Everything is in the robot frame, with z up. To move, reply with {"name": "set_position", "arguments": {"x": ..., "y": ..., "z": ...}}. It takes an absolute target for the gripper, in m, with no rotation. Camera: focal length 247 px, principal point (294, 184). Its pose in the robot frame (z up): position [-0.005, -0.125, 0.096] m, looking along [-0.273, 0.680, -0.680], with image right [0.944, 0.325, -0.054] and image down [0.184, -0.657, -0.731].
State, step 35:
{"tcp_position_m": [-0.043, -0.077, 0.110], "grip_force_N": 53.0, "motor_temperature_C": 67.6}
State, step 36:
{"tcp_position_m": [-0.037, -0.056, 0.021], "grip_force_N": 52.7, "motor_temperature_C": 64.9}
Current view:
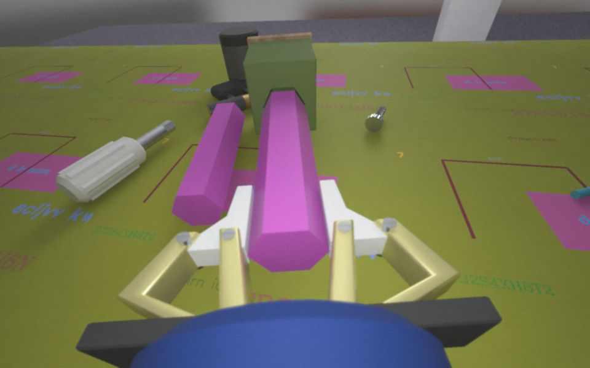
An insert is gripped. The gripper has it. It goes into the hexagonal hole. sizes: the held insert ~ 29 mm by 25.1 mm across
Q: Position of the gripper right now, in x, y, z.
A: [-0.037, -0.056, 0.021]

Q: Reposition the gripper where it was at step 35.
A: {"name": "set_position", "arguments": {"x": -0.043, "y": -0.077, "z": 0.110}}

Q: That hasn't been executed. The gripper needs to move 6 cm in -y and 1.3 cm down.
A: {"name": "set_position", "arguments": {"x": -0.037, "y": -0.116, "z": 0.008}}
